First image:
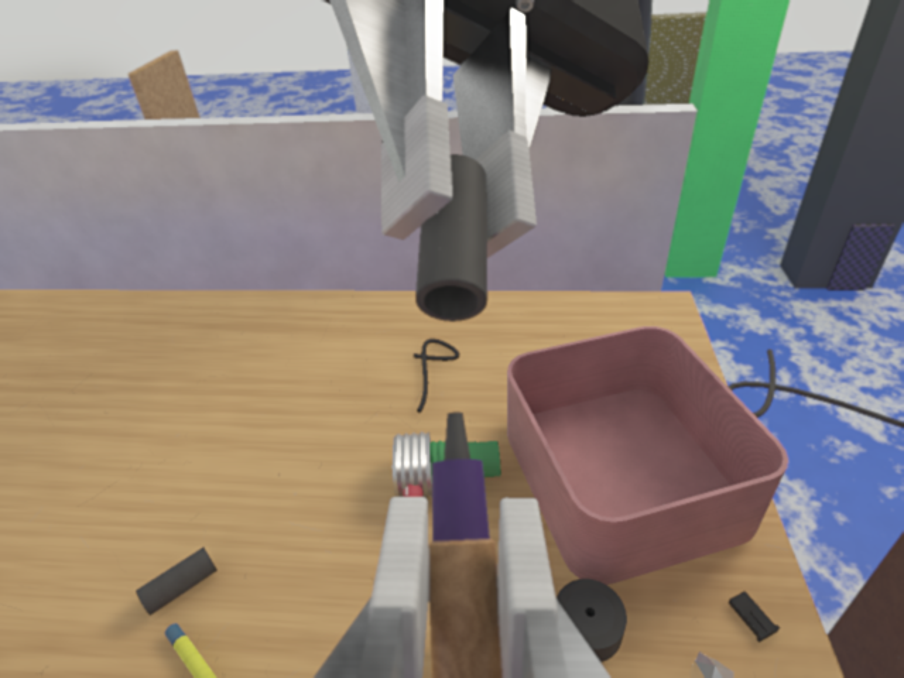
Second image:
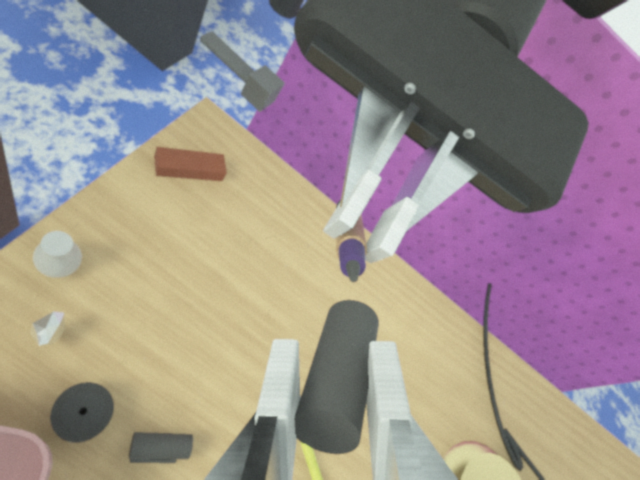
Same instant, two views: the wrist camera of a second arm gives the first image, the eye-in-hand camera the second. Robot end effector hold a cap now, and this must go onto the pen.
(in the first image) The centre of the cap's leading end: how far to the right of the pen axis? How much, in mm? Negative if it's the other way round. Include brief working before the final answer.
Leading end at x=451, y=302, pen at x=455, y=413
Gap along the axis ≈ 25.8 mm
Pushed straight on, it lands at x=456, y=414
Its miss has a component of 1.7 px to the right
Scale that way ≈ 4.72 px/mm
Offset = 1.7 / 4.72 = 0.4 mm
So: 0.4
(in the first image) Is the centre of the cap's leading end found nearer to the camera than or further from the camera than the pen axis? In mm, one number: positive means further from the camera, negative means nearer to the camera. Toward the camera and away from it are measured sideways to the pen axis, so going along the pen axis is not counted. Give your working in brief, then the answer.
The first image: leading end at x=451, y=302, pen at x=455, y=413
The second image: leading end at x=353, y=319, pen at x=353, y=278
Let g be the gap along the axis, d the offset away from the first image's camera, and s the offset to the right in the first image
s ≈ 0.4 mm
In the first image it looks 25.0 mm out along the axis: 0.98 g - 0.19 d = 25.0
In the second image it looks 12.9 mm out along the axis: 0.47 g + 0.68 d - 0.57 s = 12.9
Solving: g = 25.8 mm, d = 1.5 mm
So: 1.5
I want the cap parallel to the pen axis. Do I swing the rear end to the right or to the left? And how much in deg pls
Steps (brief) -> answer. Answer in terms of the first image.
Leading end at x=451, y=302
30 mm back along its center line: x=454, y=206
If it were straight, that would be at x=445, y=187
The difference has a component of 8.1 px to the right
At about 4.03 px/mm, that's 8.1 / 4.03 = 2.0 mm
Its rear end leans asin(2.0 / 30) = 4° that way, so its leading end points to the left
So: 4° left
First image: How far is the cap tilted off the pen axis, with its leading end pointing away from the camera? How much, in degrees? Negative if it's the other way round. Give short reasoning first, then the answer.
Leading end at x=451, y=302
30 mm back along its center line: x=454, y=206
If it were straight, that would be at x=445, y=187
The difference has a component of 15.7 px further from the camera
At about 2.19 px/mm, that's 15.7 / 2.19 = 7.2 mm
Its rear end leans asin(7.2 / 30) = 14° that way, so its leading end points nearer to the camera
So: -14
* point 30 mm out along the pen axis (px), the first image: x=448, y=282
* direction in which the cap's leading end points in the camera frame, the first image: [-0.03, 0.85, -0.53]
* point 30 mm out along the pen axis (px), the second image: x=357, y=324
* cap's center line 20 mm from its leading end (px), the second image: x=341, y=368
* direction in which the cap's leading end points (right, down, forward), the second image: [0.23, -0.51, 0.83]
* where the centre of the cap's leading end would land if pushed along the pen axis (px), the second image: x=350, y=280
